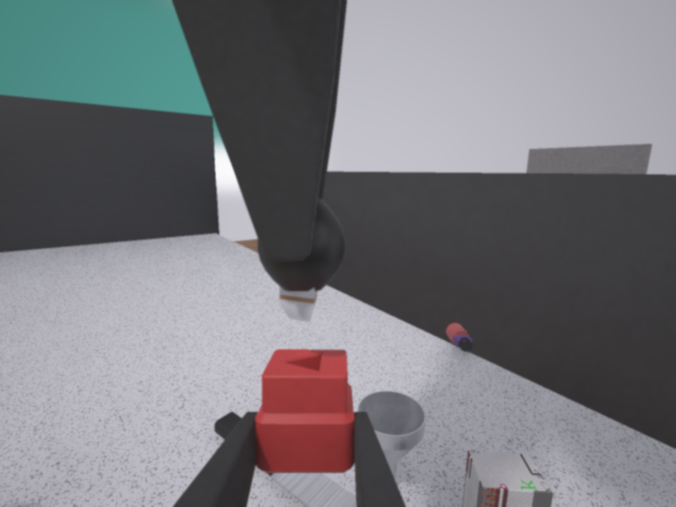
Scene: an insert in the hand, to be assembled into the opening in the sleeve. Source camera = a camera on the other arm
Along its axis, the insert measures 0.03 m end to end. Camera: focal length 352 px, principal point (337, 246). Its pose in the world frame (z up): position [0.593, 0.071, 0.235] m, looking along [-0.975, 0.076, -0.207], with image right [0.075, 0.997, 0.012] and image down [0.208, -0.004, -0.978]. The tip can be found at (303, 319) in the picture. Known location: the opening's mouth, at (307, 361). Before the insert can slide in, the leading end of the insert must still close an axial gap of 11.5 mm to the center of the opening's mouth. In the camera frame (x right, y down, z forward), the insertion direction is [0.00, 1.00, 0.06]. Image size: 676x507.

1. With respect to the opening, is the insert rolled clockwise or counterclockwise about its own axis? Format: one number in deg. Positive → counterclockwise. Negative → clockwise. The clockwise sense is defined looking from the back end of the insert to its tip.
0
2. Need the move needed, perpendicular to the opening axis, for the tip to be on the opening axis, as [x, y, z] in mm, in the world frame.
[-1.3, 1.0, -0.2]
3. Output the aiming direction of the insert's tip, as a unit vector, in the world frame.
[0.15, 0.00, -0.99]
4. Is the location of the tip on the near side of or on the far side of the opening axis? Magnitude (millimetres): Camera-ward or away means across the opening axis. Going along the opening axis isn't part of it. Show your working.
Tip at (303, 319), opening at (307, 361)
Gap along the axis ≈ 11.5 mm
Pushed straight in, it lands at (304, 363)
Its miss has a component of 2.0 px to the near side
Scale that way ≈ 1.47 px/mm
Offset = 2.0 / 1.47 = 1.4 mm
=> Near side, 1.4 mm
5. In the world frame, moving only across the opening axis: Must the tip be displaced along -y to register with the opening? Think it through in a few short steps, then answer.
Move right ≈ 1.0 mm, along [-0.02, 1.00, 0.00]
Move to the far side ≈ 1.3 mm, along [-0.99, -0.02, -0.15]
y: 1.0 × 1.0 + 1.3 × -0.02 = 1.0 mm
=> No
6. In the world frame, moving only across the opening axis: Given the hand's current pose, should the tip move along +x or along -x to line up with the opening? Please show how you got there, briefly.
Move right ≈ 1.0 mm, along [-0.02, 1.00, 0.00]
Move to the far side ≈ 1.3 mm, along [-0.99, -0.02, -0.15]
x: 1.0 × -0.02 + 1.3 × -0.99 = -1.3 mm
=> -x
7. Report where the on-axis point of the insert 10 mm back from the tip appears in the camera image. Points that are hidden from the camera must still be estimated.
(303, 280)
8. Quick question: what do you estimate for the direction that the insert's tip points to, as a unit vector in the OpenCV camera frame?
[0.00, 1.00, 0.06]
